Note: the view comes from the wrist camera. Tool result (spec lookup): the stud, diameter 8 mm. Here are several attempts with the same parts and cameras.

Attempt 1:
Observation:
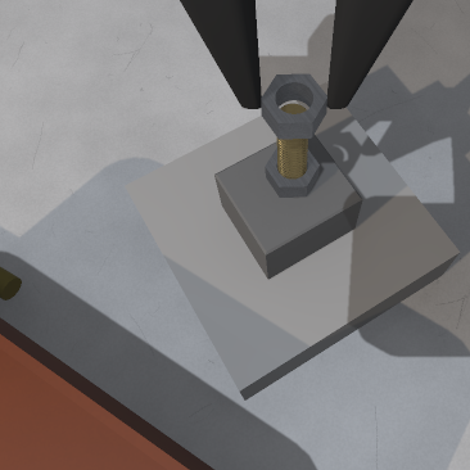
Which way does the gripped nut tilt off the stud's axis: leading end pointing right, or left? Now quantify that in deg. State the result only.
0°
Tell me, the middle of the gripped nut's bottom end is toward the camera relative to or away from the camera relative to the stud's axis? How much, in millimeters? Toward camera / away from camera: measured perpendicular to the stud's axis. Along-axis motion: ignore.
1.3 mm toward
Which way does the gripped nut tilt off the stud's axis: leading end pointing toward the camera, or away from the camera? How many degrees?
0°

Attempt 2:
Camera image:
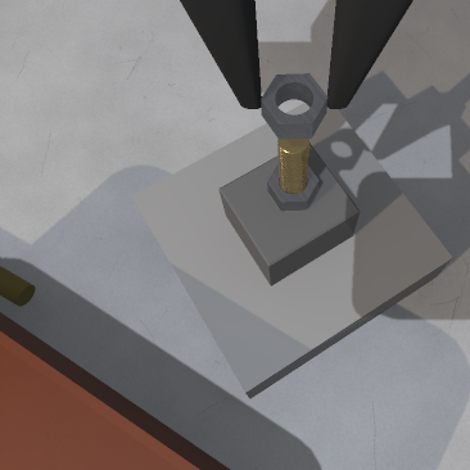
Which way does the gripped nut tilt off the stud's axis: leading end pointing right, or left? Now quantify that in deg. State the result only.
0°
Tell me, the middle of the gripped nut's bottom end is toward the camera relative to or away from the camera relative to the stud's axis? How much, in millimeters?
0.0 mm
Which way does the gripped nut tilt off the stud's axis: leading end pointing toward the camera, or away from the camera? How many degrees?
0°

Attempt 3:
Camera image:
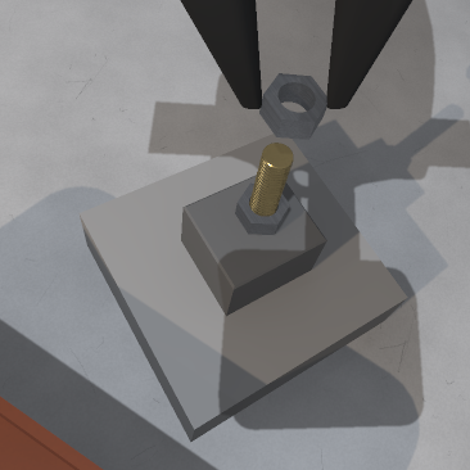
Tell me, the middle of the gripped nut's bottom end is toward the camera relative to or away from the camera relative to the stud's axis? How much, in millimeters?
2.6 mm away
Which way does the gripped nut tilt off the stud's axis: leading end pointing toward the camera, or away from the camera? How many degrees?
1° away
